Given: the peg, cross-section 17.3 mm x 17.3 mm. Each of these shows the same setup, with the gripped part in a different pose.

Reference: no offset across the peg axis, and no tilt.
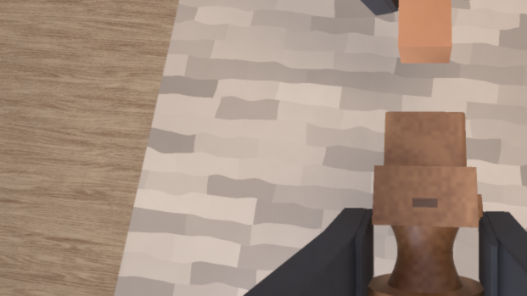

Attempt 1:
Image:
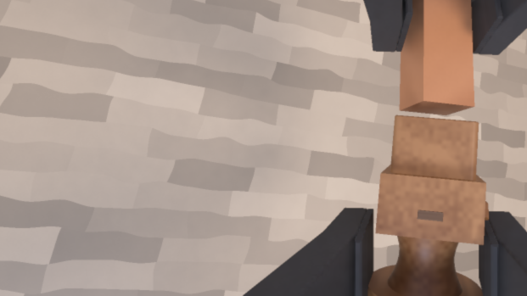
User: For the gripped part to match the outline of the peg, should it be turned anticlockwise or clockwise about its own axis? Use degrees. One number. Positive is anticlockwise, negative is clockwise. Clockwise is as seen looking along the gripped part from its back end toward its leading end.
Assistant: -27
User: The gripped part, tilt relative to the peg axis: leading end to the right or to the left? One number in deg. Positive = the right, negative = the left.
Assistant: 4
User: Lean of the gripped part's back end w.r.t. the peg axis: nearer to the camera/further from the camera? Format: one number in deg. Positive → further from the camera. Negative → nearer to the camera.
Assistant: 8
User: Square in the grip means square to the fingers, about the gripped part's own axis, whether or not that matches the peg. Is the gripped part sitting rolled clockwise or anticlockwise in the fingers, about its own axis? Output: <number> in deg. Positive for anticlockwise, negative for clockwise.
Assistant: 0
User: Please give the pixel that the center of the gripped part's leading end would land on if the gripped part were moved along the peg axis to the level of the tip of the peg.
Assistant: (435, 108)
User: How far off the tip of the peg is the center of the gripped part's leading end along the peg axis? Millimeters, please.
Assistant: 3 mm

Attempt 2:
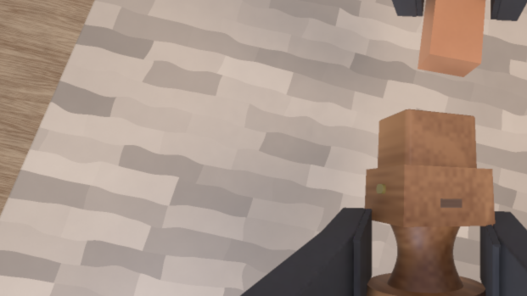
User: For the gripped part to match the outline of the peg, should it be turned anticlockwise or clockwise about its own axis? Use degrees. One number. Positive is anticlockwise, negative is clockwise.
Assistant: 13
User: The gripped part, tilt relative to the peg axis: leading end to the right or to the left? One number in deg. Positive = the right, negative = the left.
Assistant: -6
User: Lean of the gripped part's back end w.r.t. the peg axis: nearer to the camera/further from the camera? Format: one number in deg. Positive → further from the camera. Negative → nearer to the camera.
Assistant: 1
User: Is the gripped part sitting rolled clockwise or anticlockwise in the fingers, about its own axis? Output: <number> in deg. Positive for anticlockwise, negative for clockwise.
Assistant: -27
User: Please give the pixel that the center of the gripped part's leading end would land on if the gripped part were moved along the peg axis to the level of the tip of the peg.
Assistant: (431, 63)
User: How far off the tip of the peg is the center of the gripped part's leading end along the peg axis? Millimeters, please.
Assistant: 19 mm

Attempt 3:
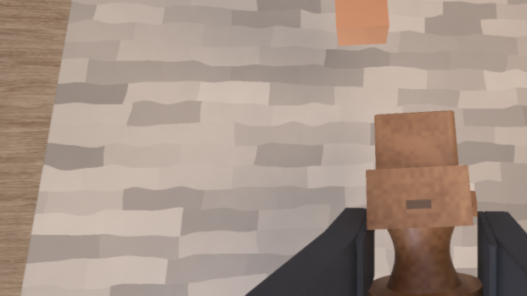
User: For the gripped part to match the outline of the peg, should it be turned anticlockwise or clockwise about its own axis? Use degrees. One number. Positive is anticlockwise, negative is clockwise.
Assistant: -9
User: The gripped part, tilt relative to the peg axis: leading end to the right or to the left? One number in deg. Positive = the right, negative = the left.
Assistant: 3
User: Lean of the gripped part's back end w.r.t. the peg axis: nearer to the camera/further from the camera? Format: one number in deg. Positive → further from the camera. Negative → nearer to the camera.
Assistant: 0
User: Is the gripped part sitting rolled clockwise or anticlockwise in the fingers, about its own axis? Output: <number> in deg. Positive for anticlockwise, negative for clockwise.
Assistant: 0
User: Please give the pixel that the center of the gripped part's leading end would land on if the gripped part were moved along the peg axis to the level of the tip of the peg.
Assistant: (405, 31)
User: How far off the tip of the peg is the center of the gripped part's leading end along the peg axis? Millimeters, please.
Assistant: 30 mm

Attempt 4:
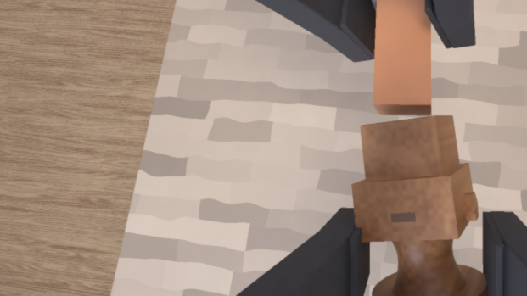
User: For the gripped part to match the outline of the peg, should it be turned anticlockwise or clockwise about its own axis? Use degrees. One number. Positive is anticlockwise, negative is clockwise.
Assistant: -15
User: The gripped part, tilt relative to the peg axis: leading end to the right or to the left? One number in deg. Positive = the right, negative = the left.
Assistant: -8
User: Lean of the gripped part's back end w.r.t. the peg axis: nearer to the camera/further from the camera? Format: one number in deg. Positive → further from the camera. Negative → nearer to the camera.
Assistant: 8
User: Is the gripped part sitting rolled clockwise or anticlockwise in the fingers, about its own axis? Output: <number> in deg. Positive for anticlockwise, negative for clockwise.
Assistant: 15
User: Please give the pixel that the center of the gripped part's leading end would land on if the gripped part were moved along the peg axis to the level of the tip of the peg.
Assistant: (408, 110)
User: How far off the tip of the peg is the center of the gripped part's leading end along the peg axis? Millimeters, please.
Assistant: 3 mm

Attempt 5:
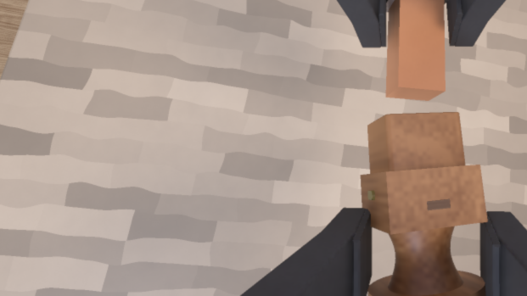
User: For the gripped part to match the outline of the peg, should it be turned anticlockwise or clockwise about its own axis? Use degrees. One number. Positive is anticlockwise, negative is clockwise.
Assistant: 2
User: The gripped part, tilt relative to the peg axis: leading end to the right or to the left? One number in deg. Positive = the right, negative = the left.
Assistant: -6
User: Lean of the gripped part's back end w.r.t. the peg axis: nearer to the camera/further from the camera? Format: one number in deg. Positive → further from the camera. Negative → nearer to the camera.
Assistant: 2
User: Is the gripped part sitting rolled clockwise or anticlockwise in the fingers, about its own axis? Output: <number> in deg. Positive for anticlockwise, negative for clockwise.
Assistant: -22
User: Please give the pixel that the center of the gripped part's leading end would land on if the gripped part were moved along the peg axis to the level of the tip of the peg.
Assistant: (411, 83)
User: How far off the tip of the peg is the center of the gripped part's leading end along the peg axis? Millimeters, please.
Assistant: 12 mm

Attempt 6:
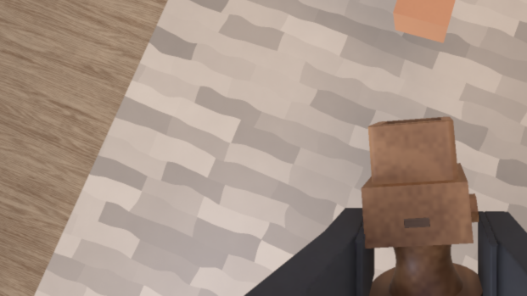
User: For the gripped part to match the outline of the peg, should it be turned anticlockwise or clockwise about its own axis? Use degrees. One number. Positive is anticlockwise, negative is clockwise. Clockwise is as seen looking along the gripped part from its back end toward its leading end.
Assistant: -3
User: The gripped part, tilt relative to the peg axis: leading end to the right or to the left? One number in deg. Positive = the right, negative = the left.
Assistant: -21
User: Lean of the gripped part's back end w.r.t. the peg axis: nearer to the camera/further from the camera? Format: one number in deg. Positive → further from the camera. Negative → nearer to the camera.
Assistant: 7
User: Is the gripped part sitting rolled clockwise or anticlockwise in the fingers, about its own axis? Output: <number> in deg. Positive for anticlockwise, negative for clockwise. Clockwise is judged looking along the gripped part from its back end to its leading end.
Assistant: 1
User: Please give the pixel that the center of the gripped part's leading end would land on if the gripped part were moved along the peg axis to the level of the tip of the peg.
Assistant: (437, 31)
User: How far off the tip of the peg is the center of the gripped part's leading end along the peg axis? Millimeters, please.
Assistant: 29 mm

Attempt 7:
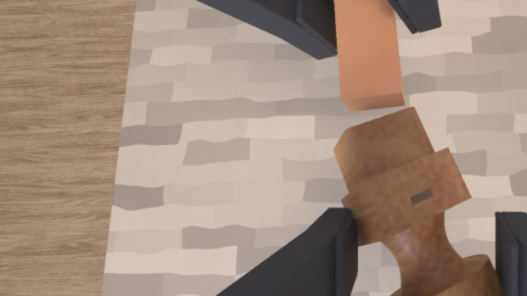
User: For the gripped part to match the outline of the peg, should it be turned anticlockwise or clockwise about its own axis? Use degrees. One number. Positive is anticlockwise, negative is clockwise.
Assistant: 23
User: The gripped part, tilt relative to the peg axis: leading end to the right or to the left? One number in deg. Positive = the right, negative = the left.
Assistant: -17
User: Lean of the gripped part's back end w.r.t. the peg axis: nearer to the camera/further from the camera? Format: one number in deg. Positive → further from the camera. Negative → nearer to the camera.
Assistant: -2
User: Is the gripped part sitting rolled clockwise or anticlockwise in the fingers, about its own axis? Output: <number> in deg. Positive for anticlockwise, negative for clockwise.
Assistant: -23
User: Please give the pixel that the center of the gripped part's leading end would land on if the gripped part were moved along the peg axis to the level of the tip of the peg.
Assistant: (370, 112)
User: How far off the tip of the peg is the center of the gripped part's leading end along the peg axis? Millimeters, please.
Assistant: 5 mm
